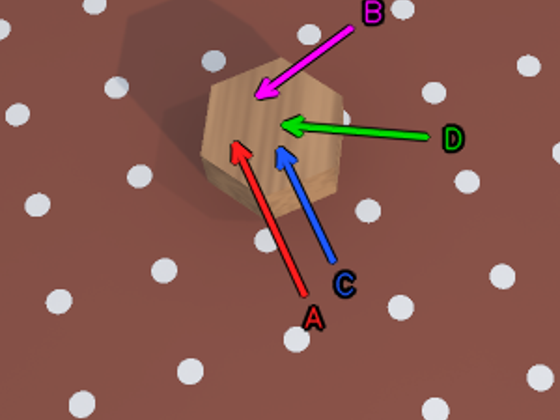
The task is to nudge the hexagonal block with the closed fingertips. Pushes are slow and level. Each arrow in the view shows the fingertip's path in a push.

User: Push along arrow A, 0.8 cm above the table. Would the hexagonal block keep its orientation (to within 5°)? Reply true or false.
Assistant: false
